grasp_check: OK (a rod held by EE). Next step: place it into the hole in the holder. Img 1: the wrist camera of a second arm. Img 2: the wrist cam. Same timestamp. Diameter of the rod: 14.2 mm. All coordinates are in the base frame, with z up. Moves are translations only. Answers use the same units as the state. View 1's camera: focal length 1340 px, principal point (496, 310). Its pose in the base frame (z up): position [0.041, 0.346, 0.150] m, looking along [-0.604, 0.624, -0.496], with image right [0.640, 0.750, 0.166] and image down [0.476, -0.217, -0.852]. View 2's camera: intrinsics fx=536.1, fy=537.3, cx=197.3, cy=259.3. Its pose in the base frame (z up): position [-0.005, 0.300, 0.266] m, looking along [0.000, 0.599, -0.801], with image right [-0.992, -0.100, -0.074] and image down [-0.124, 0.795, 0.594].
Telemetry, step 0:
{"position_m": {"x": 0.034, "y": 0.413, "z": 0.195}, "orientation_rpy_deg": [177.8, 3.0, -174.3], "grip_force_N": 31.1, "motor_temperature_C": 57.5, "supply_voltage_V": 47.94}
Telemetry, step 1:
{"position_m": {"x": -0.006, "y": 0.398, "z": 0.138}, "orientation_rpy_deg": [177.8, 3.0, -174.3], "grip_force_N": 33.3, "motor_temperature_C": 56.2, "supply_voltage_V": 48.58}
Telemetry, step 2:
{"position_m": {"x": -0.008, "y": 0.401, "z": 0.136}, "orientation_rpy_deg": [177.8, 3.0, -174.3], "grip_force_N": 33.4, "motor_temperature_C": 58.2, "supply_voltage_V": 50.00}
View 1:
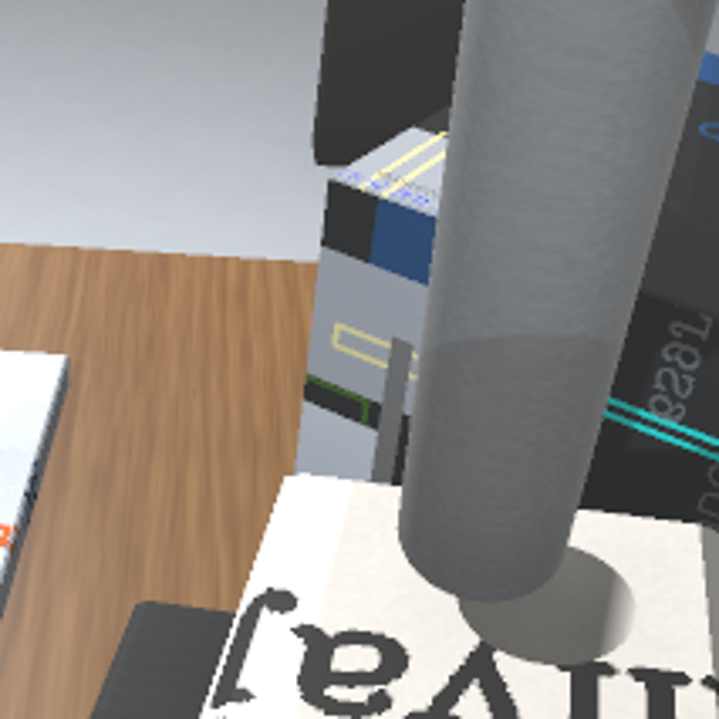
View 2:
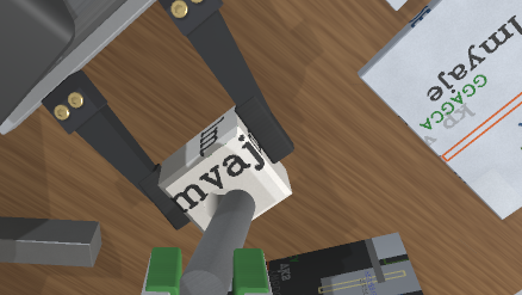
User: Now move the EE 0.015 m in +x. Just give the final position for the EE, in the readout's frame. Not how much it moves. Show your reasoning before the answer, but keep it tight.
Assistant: Now at {"x": -0.008, "y": 0.401, "z": 0.136}
Move by {"x": 0.015, "y": 0.000, "z": 0.000}
x: -0.008 + 0.015 = 0.007
y: 0.401 + 0.000 = 0.401
z: 0.136 + 0.000 = 0.136
So: {"x": 0.007, "y": 0.401, "z": 0.136}
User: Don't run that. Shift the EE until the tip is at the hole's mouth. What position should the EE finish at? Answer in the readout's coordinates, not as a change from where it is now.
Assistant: {"x": -0.002, "y": 0.404, "z": 0.132}
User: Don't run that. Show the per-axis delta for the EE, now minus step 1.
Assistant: {"x": -0.002, "y": 0.003, "z": -0.002}
